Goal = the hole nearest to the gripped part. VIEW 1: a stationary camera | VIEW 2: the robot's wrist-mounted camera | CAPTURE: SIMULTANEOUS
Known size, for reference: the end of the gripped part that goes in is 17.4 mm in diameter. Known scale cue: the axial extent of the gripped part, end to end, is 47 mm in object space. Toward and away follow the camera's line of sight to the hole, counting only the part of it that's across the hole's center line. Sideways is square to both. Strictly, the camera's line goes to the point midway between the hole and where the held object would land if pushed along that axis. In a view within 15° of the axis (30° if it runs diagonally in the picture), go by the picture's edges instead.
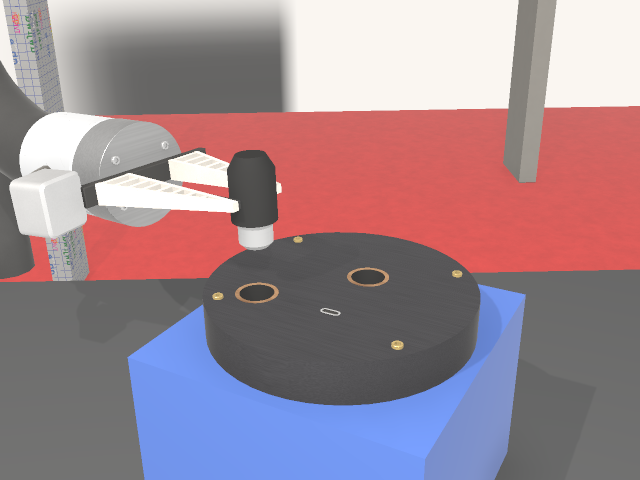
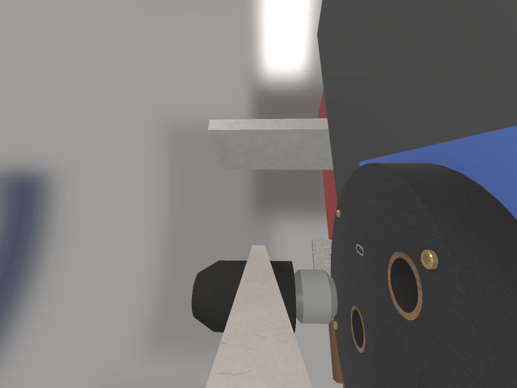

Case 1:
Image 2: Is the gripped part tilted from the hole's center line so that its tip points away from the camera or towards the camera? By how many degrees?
Away, 1°

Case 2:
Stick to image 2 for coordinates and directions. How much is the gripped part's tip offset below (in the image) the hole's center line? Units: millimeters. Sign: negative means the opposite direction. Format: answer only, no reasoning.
5

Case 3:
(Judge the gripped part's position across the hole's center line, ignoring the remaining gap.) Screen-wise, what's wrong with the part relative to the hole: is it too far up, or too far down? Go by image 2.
It's too far down on the screen.

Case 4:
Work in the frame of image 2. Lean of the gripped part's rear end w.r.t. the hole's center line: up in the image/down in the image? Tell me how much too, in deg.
Down, 1°
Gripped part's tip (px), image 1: [256, 245]
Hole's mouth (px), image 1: [256, 292]
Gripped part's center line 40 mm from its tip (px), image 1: [251, 168]
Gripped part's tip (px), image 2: [332, 295]
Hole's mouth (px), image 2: [402, 284]
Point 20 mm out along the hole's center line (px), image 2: [344, 282]
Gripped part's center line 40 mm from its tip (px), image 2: [218, 294]
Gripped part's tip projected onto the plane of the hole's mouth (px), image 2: [404, 298]
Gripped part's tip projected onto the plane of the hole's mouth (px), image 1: [258, 288]

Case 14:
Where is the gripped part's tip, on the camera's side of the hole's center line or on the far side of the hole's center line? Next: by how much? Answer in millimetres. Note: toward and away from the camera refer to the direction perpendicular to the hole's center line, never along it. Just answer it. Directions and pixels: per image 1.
Far side, 4 mm

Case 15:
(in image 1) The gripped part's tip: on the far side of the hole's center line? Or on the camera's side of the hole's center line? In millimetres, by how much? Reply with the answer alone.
Far side, 4 mm
